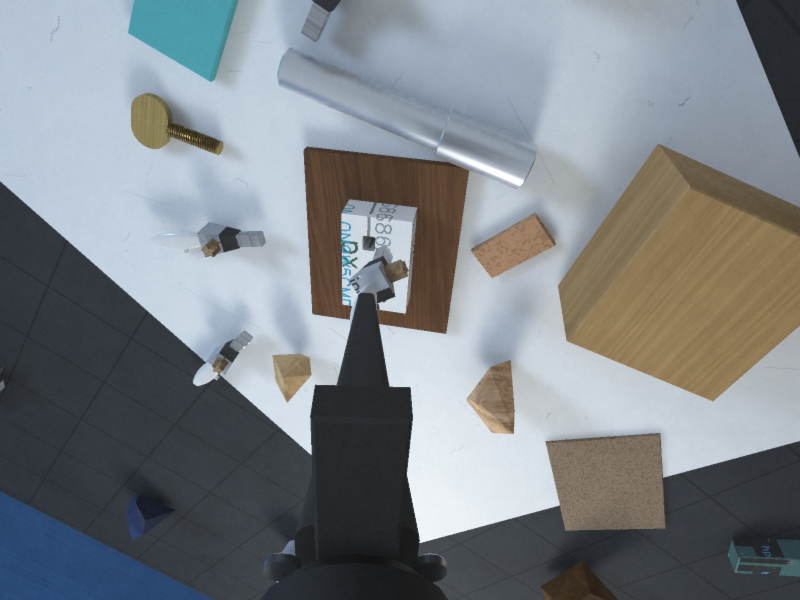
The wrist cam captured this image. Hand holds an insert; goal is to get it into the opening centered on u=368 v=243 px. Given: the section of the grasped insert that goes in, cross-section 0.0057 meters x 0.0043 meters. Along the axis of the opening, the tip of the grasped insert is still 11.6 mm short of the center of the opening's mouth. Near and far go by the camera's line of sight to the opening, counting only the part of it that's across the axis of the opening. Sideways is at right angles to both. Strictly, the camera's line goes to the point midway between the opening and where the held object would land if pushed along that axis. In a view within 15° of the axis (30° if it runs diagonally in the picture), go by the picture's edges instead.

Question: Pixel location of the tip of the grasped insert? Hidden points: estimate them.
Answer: (385, 252)
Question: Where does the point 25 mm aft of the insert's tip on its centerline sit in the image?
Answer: (373, 285)
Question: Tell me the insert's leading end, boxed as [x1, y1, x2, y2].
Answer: [376, 244, 393, 260]
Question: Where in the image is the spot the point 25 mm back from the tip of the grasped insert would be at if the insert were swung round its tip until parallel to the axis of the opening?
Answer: (371, 289)
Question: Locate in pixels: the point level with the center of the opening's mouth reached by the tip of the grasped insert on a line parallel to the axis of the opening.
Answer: (390, 237)
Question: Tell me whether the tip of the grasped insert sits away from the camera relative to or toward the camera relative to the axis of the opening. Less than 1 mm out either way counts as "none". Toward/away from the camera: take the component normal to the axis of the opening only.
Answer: Toward
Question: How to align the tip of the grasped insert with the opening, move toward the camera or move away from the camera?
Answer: Away
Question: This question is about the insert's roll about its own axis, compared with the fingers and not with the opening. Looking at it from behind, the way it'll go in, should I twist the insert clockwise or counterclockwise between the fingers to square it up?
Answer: clockwise
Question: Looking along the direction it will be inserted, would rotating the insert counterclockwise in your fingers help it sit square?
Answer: No
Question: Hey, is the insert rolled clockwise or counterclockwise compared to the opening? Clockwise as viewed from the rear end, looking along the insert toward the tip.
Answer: Counterclockwise
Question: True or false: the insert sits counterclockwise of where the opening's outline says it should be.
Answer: True.
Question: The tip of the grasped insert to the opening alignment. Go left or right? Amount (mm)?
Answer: Left, 7 mm
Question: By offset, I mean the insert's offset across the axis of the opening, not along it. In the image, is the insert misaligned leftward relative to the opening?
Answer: No
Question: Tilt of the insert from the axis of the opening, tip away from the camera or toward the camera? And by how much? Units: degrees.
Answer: Away, 4°
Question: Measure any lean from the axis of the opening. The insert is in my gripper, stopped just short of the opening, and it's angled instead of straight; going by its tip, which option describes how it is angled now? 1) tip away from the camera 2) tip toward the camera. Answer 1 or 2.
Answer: 1
